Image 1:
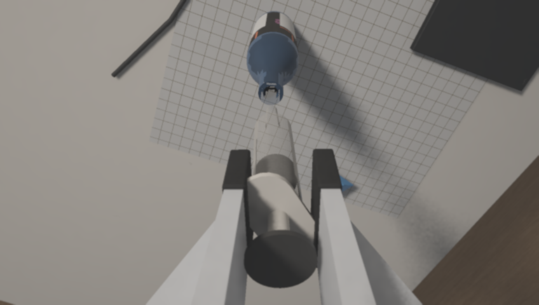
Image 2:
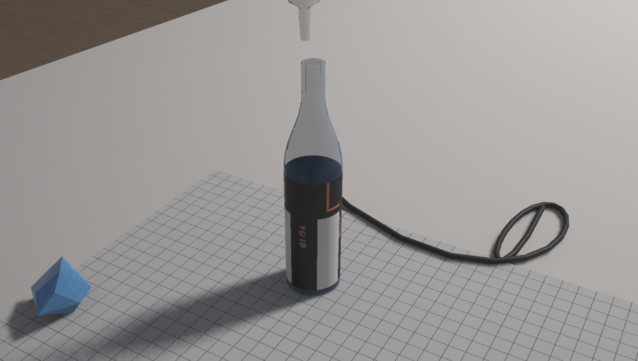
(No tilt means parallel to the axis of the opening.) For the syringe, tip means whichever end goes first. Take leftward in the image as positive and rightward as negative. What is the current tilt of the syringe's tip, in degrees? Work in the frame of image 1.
2°
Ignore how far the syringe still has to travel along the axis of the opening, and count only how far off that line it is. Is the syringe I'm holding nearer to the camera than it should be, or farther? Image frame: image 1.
It's farther than it should be.
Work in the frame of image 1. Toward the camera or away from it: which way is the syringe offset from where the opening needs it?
Away
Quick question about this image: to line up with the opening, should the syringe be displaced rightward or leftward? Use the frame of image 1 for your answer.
It should be displaced leftward.
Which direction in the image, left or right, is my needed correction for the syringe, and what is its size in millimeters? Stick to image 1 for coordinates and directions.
Left, 0.8 mm
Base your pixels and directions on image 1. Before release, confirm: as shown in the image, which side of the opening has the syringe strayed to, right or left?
Right
